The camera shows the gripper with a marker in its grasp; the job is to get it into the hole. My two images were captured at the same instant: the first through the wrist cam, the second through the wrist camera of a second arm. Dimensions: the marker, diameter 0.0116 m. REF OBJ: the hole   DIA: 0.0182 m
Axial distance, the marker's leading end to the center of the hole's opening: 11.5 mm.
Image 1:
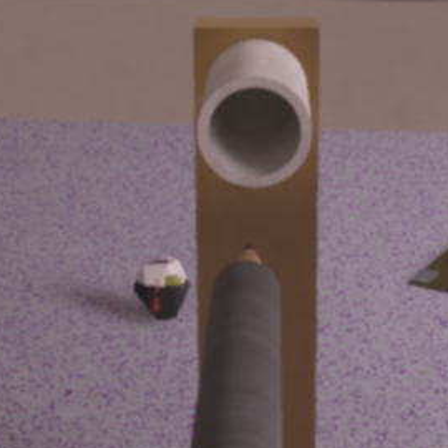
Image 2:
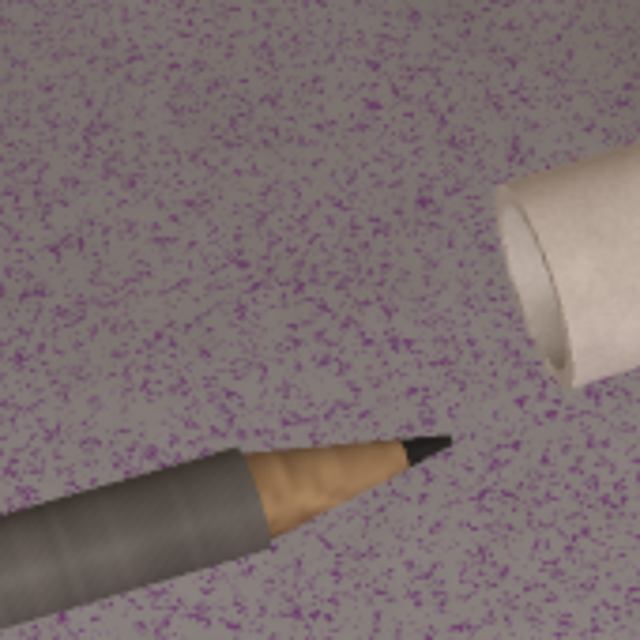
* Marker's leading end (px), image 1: [248, 247]
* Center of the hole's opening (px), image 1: [254, 132]
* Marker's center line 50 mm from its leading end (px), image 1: [241, 361]
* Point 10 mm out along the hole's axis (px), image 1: [254, 147]
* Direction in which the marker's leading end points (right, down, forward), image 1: [0.00, -0.19, 0.98]
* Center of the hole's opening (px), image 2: [533, 288]
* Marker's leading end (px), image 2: [451, 439]
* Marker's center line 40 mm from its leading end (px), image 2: [100, 543]
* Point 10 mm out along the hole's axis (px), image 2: [445, 316]
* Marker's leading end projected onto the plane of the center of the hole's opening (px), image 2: [547, 408]
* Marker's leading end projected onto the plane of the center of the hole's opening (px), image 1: [249, 225]
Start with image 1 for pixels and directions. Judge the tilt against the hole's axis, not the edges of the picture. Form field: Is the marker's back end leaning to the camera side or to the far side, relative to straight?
The back end leans 2° to the camera side.
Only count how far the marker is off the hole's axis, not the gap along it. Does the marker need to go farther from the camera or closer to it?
Closer to the camera, by 19 mm.
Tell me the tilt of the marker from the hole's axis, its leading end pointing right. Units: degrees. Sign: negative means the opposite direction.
0
